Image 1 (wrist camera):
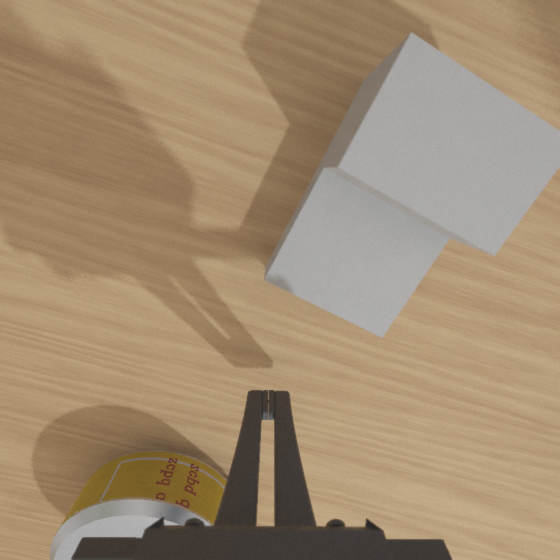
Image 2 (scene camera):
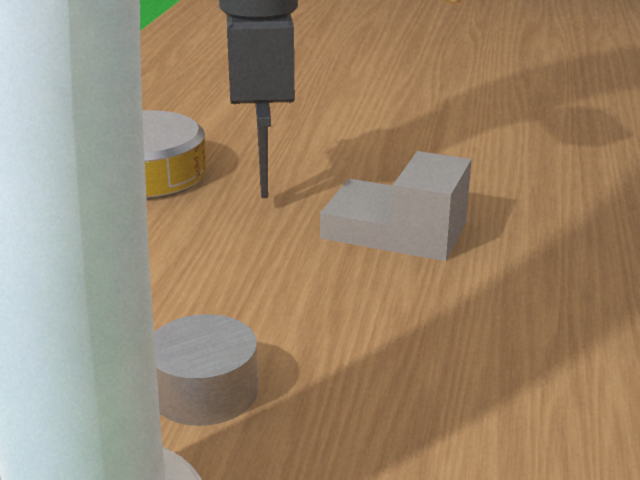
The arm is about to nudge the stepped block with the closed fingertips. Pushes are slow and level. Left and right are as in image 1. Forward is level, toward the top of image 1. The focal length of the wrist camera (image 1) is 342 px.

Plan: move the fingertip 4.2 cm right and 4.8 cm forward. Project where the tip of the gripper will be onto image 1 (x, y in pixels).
(370, 293)

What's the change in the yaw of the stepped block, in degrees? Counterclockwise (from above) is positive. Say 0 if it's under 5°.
11
